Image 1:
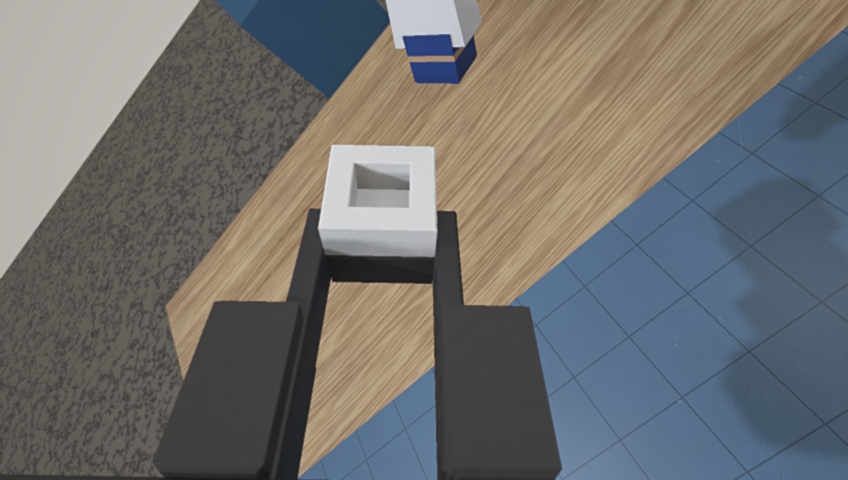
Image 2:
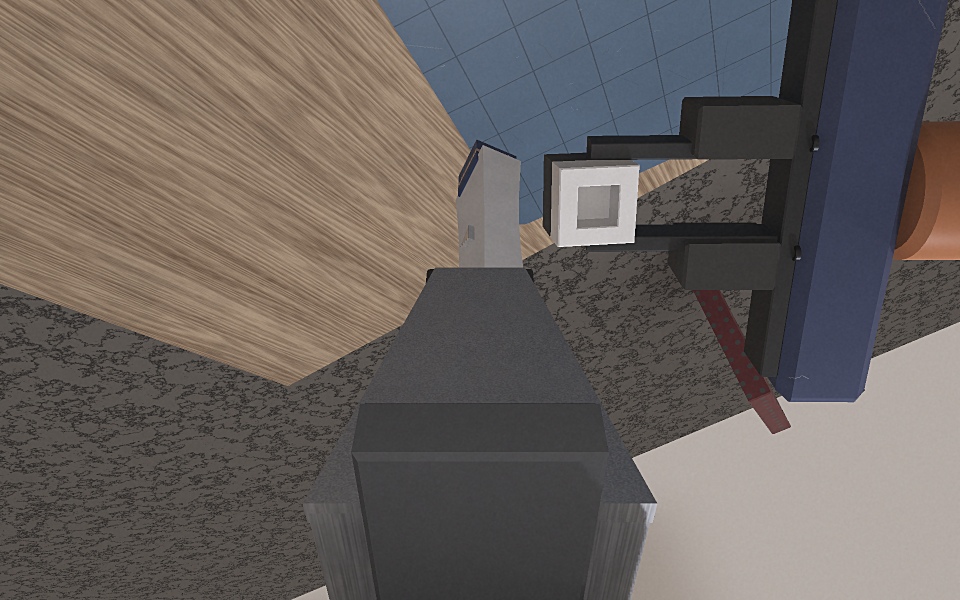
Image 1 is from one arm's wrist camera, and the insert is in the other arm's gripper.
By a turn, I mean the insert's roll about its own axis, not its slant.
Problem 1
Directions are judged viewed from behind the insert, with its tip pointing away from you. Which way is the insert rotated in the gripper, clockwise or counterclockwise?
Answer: Clockwise

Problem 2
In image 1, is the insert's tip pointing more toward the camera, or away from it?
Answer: Away
